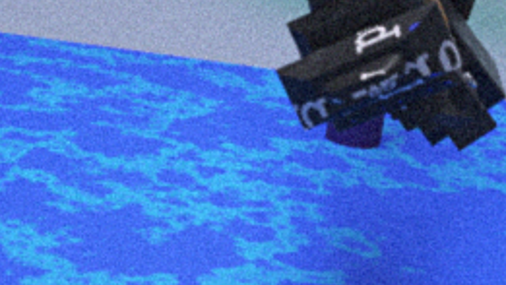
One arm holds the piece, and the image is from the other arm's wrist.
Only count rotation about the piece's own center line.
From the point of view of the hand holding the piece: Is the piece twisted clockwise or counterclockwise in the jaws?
counterclockwise
